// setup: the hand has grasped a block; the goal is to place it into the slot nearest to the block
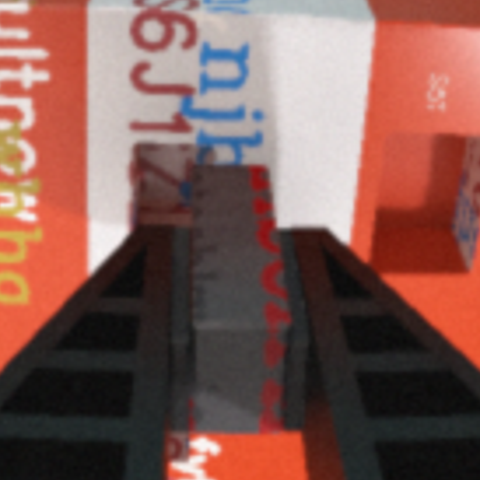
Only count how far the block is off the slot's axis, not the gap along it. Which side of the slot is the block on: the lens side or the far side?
the far side
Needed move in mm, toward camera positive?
1.3 mm
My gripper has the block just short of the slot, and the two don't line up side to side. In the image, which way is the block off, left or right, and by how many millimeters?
Right, 7.9 mm
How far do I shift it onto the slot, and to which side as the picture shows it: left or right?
7.9 mm to the left
